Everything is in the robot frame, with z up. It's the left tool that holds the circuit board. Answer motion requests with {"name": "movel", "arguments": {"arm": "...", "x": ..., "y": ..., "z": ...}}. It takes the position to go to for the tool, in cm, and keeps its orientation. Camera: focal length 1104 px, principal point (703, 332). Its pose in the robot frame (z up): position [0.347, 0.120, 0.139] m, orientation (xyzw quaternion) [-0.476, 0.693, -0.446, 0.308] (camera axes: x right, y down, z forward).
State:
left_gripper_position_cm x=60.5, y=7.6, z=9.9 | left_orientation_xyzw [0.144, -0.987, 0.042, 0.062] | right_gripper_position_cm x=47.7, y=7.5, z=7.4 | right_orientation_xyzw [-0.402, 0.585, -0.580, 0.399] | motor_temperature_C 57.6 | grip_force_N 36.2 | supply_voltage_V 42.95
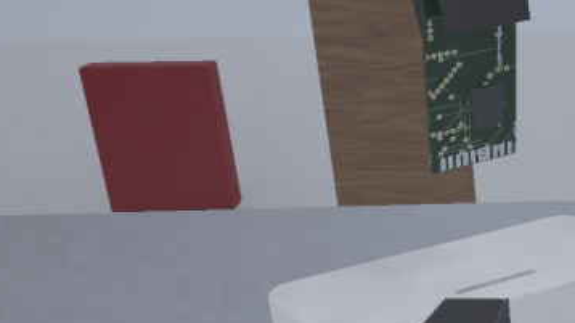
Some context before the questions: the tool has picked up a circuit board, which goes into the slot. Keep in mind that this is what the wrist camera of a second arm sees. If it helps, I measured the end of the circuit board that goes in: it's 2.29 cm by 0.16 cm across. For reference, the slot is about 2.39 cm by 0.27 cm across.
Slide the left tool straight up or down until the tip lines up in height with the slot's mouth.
{"name": "movel", "arguments": {"arm": "left", "x": 60.5, "y": 7.6, "z": 6.6}}
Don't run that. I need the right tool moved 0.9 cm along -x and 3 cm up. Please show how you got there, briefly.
Now at x=47.7, y=7.5, z=7.4
Move by x=-0.9, y=0.0, z=3.0
x: 47.7 - 0.9 = 46.8
y: 7.5 + 0.0 = 7.5
z: 7.4 + 3.0 = 10.4
Answer: {"name": "movel", "arguments": {"arm": "right", "x": 46.8, "y": 7.5, "z": 10.4}}
